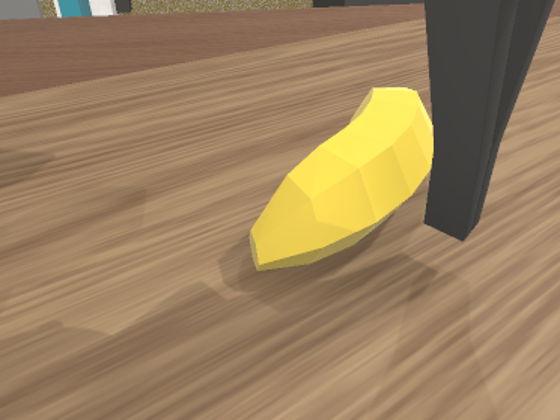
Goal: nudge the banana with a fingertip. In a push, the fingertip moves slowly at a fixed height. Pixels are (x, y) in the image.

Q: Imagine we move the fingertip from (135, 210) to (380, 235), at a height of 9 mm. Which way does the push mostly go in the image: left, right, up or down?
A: right

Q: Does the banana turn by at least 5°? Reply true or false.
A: true
